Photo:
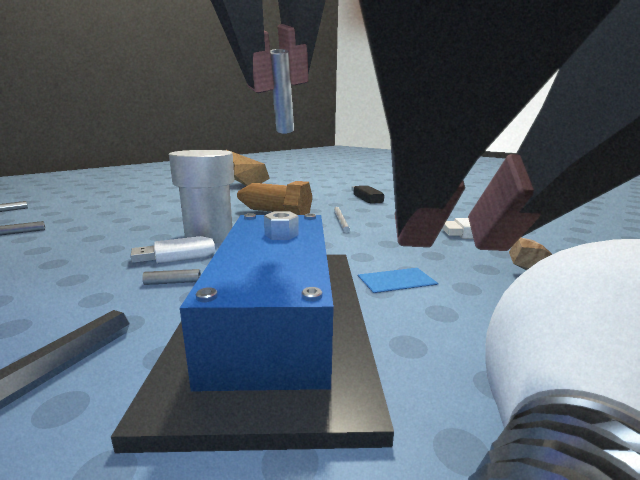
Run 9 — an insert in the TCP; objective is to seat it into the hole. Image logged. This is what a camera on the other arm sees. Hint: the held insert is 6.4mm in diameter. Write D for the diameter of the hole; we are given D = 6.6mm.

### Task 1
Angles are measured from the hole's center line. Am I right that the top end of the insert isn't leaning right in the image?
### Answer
Yes

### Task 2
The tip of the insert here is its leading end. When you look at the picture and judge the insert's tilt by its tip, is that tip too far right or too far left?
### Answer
The tip is too far right.

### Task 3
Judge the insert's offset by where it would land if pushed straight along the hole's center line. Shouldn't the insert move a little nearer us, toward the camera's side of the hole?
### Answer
No

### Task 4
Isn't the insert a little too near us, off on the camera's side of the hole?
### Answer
Yes

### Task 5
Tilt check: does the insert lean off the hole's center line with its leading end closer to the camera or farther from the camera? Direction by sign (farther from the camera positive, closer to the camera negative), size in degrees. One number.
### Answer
21

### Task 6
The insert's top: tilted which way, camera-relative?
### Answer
Toward the camera.

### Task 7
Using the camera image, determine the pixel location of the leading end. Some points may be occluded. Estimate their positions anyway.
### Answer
[285, 129]

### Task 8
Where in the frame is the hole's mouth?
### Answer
[281, 215]

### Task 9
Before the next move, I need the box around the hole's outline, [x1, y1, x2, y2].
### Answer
[272, 212, 289, 217]

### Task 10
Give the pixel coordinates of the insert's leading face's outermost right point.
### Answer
[294, 129]

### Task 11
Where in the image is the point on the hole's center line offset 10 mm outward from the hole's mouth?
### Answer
[280, 190]

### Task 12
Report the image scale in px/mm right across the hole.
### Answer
2.5

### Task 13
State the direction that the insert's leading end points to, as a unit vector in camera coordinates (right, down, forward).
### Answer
[0.02, 0.76, 0.65]

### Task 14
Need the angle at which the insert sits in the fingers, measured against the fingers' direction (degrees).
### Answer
0

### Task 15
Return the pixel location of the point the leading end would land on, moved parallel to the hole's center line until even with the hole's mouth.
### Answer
[287, 218]
